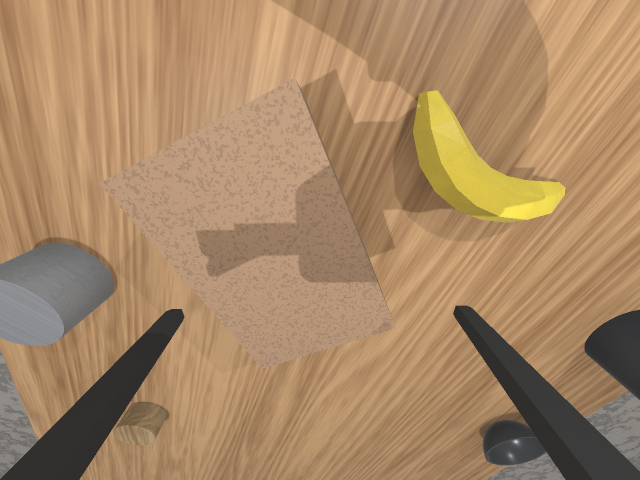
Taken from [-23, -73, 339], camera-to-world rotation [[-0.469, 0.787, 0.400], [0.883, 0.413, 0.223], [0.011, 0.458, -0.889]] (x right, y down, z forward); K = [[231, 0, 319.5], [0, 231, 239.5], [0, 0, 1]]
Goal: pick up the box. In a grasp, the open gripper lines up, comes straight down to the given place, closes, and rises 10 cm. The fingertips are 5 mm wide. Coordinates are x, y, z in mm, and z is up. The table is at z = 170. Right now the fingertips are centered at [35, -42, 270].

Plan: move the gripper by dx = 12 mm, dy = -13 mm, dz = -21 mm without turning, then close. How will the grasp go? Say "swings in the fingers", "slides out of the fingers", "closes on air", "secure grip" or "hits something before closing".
closes on air

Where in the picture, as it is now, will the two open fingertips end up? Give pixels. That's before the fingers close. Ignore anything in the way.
[173, 288] and [394, 286]
